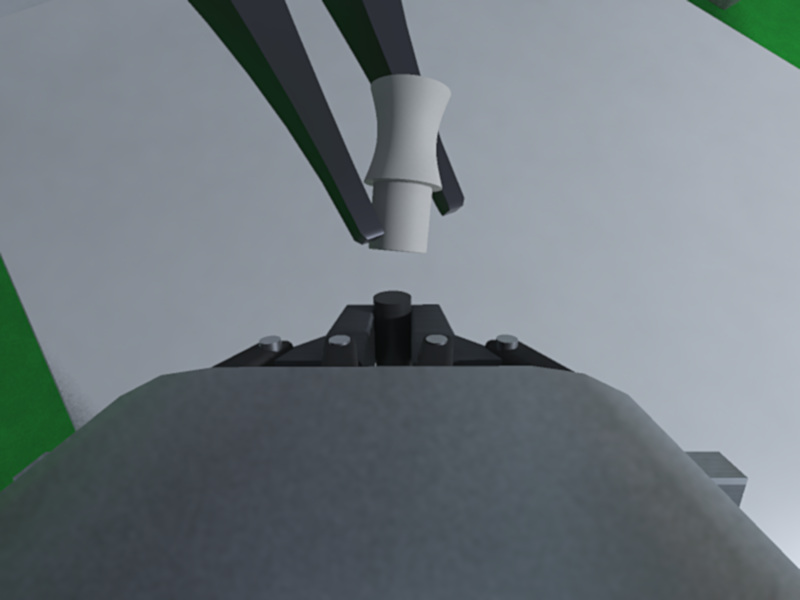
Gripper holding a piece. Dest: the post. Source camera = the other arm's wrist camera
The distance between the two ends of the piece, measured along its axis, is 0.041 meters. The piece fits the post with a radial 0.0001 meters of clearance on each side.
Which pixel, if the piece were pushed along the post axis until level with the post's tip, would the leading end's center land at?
(397,298)
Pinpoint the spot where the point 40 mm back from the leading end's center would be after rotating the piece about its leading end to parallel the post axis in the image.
(395,84)
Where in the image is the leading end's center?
(397,251)
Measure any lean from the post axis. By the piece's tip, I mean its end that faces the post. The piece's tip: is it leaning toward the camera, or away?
toward
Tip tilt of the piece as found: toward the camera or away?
As found, the tip is tilted 14° toward the camera.
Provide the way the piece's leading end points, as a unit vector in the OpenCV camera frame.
[-0.08, 0.99, 0.12]
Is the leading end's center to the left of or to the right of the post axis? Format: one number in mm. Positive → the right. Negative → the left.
2
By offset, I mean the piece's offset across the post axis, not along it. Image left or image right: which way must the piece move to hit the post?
Image left
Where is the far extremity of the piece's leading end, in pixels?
(396,251)
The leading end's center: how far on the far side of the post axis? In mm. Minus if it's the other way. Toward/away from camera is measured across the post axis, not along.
-1
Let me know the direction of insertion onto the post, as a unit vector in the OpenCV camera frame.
[0.01, 0.93, 0.36]
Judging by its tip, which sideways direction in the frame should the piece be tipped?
Right
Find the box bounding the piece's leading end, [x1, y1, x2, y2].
[368, 248, 426, 253]
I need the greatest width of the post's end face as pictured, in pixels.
38 px
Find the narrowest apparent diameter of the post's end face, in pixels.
13 px
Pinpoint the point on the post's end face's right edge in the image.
(411,296)
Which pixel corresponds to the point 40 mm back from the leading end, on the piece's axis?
(410,95)
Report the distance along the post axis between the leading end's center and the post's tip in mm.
13 mm
